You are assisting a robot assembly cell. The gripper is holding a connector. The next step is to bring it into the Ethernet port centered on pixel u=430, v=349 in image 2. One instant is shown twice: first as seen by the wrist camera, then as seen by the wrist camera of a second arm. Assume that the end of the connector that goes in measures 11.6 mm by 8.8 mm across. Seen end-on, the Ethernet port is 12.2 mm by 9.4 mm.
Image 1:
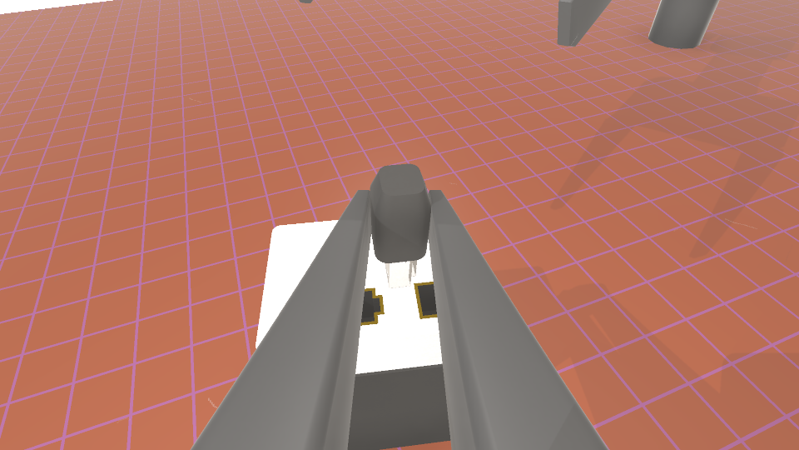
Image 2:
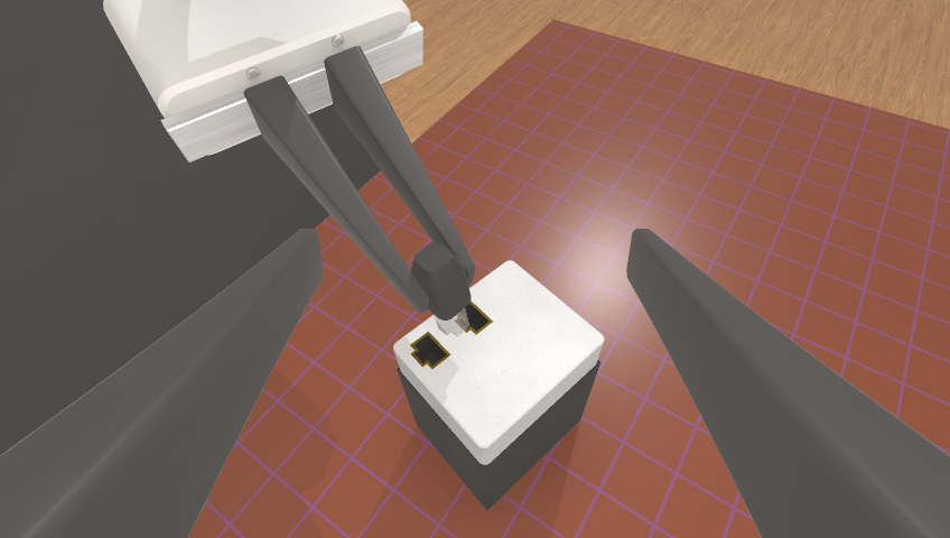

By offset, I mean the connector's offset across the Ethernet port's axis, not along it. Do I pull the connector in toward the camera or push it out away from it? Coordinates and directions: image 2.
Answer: Pull it in toward the camera, 2.9 mm.

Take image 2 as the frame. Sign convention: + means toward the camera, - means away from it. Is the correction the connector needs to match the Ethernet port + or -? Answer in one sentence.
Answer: The correction is +.

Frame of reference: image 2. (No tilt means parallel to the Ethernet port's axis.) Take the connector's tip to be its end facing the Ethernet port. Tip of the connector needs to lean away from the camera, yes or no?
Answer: Yes

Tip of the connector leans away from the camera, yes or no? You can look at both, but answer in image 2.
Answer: No

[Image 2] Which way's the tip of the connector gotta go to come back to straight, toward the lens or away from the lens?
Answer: Away

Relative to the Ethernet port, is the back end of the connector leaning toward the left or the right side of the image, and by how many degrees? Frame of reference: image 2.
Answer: Toward the left side, 5 degrees

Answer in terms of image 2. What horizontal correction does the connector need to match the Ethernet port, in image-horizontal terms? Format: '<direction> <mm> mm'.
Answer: left 10.6 mm

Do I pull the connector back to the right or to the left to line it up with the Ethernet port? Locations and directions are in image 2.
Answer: left

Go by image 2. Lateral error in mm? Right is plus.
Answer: 10.6 mm
